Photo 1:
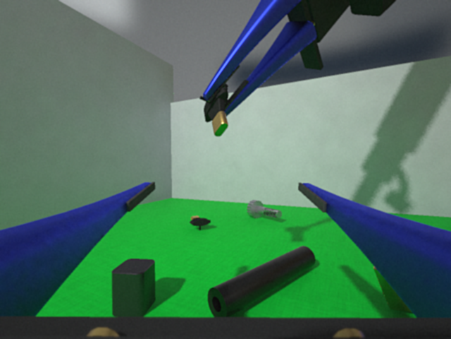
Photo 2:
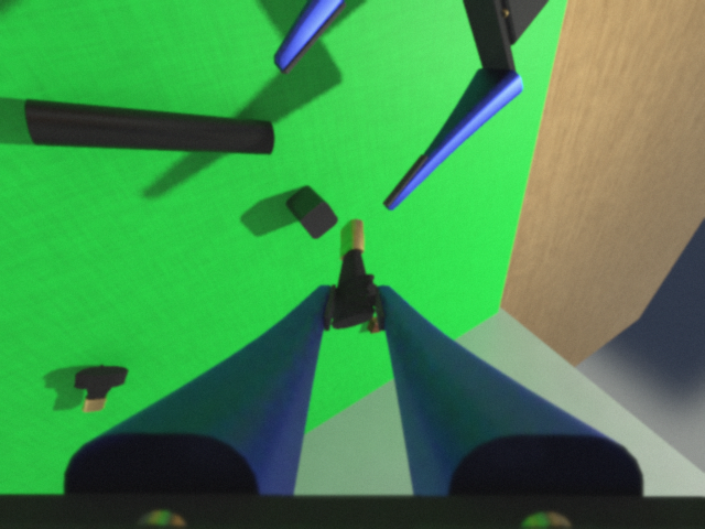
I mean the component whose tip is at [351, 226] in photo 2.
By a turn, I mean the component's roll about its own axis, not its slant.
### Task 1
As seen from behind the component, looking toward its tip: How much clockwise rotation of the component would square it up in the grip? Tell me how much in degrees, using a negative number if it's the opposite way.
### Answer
-26
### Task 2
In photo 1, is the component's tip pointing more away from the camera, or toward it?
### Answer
toward
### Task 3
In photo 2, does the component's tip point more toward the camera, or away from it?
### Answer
away
